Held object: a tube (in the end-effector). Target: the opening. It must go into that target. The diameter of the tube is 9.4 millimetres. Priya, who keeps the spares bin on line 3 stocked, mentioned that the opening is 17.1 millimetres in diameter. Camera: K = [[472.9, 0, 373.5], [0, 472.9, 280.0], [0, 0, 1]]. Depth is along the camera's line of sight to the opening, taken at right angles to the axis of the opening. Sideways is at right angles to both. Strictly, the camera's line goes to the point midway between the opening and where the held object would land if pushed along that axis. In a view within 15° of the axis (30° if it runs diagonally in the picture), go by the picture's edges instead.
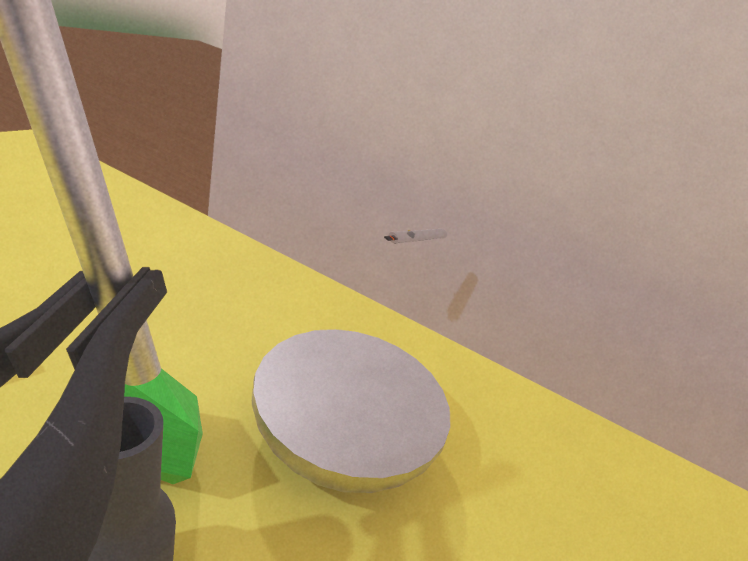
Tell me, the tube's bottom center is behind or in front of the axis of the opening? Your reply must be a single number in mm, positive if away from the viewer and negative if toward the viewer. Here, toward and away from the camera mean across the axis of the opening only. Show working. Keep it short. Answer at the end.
Bottom at (141, 373), opening at (119, 426)
Gap along the axis ≈ 16.5 mm
Pushed straight in, it lands at (140, 417)
Its miss has a component of 5.6 px away from the viewer
Scale that way ≈ 2.83 px/mm
Offset = 5.6 / 2.83 = 2.0 mm
So: 2.0

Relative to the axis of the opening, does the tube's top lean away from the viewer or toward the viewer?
away

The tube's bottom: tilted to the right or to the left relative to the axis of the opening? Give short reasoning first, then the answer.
Bottom at (141, 373)
50 mm back along its center line: (79, 185)
If it were straight, that would be at (144, 193)
The difference has a component of 65.3 px to the left
At about 5.54 px/mm, that's 65.3 / 5.54 = 11.8 mm
Its top leans asin(11.8 / 50) = 14° that way, so its bottom points to the right
So: right

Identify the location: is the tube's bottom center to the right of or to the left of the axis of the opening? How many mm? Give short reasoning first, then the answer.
Bottom at (141, 373), opening at (119, 426)
Gap along the axis ≈ 16.5 mm
Pushed straight in, it lands at (140, 417)
Its miss has a component of 21.7 px to the right
Scale that way ≈ 4.18 px/mm
Offset = 21.7 / 4.18 = 5.2 mm
So: 5.2 mm right

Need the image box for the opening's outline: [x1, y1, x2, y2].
[82, 402, 154, 452]

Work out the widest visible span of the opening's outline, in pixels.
74

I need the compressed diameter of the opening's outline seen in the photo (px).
48

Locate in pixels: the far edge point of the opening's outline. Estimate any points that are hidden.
(119, 402)

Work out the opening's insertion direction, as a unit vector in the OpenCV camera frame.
[-0.25, 0.84, 0.48]

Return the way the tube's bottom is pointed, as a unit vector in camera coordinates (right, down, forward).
[0.01, 0.87, 0.49]
